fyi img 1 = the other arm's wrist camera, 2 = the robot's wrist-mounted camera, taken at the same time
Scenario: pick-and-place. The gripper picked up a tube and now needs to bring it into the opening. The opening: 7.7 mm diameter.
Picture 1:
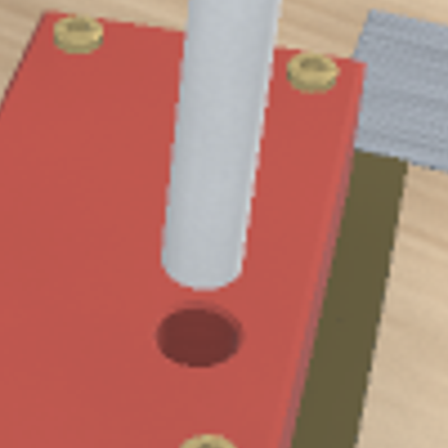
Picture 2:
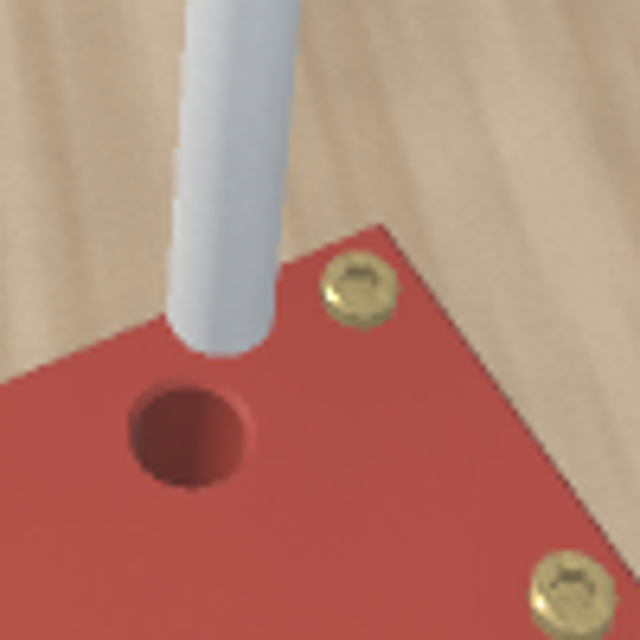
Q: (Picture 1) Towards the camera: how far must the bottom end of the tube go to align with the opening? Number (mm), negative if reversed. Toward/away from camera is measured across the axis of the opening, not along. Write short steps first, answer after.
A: Picture 1: tip at (201, 260), opening at (196, 333)
Picture 2: tip at (220, 311), opening at (191, 431)
Let g be the gap along the axis, d the offset away from picture 1's camera, and s the offset to the right in picture 1
s ≈ -0.1 mm
In picture 1 it looks 6.4 mm out along the axis: 0.71 g + 0.71 d = 6.4
In picture 2 it looks 7.2 mm out along the axis: 0.62 g - 0.52 d + 0.59 s = 7.2
Solving: g = 10.5 mm, d = -1.5 mm
=> -1.5
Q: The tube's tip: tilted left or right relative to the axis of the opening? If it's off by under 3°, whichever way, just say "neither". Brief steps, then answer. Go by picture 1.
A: Tip at (201, 260)
20 mm back along its center line: (224, 81)
If it were straight, that would be at (215, 80)
The difference has a component of 9.3 px right
At about 12.39 px/mm, that's 9.3 / 12.39 = 0.8 mm
Its rear end leans asin(0.8 / 20) = 2° that way, so its tip points left
=> neither
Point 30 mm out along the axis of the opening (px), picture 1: (216, 74)
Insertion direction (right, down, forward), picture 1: [-0.05, 0.66, 0.75]
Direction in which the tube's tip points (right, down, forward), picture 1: [-0.09, 0.65, 0.75]
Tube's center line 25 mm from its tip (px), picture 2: (243, 16)
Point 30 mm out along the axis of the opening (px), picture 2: (225, 101)
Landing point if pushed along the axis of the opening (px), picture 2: (208, 421)
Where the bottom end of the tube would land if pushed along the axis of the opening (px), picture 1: (195, 344)
